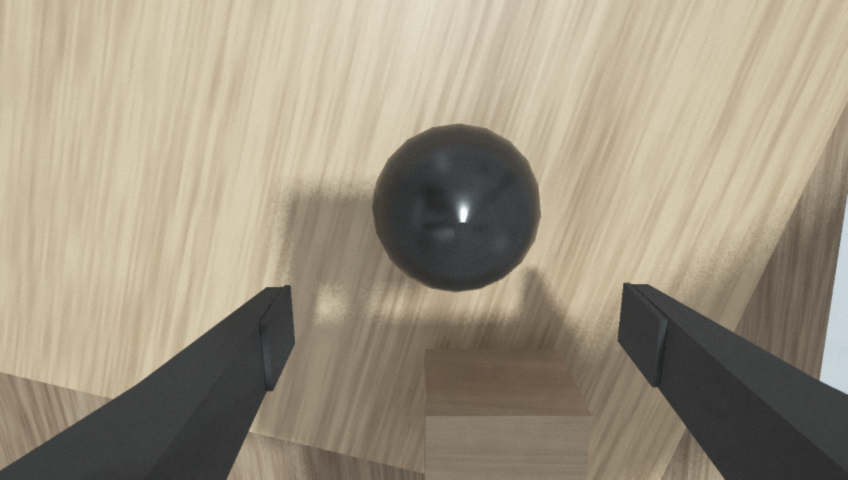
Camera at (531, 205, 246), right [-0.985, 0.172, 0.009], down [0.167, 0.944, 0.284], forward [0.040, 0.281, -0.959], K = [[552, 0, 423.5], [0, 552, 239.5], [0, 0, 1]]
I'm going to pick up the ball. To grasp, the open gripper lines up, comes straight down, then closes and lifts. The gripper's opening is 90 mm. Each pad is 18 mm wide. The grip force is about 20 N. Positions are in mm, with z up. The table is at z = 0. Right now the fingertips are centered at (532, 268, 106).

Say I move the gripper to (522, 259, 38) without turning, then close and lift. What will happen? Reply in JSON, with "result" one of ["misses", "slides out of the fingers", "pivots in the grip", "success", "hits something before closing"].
{"result": "success"}
